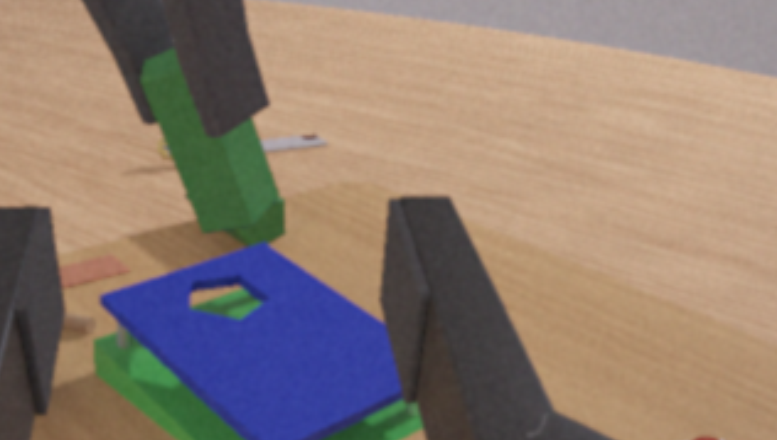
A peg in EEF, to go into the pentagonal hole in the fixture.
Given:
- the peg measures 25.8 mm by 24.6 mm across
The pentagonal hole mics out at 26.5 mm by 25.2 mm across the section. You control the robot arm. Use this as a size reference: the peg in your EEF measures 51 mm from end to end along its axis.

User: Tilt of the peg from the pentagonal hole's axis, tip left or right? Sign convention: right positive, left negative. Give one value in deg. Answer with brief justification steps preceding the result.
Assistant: Tip at (237, 211)
20 mm back along its center line: (215, 153)
If it were straight, that would be at (240, 149)
The difference has a component of 25.5 px left
At about 3.49 px/mm, that's 25.5 / 3.49 = 7.3 mm
Its rear end leans asin(7.3 / 20) = 21° that way, so its tip points right
Final answer: 21

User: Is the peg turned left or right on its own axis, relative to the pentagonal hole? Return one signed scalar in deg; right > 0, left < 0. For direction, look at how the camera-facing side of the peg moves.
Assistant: 3

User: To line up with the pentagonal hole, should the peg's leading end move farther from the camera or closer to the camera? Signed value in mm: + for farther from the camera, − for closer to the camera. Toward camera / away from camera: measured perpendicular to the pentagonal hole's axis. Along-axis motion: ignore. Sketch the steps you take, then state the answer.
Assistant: Tip at (237, 211), pentagonal hole at (226, 296)
Gap along the axis ≈ 32.1 mm
Pushed straight in, it lands at (233, 303)
Its miss has a component of 6.7 px closer to the camera
Scale that way ≈ 1.7 px/mm
Offset = 6.7 / 1.7 = 3.9 mm
Final answer: 3.9
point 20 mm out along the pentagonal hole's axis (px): (228, 240)
